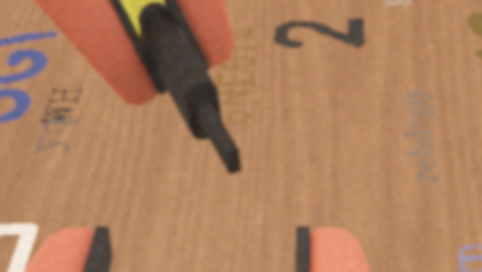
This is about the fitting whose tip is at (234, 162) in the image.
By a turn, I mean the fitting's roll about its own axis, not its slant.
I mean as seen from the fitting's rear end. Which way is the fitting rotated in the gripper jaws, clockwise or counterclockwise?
counterclockwise

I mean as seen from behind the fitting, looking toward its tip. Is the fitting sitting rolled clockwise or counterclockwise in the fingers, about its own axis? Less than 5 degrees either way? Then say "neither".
counterclockwise

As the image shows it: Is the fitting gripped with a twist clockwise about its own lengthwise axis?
yes

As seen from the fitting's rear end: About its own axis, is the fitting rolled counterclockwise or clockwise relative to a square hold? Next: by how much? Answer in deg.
14.4 degrees counterclockwise
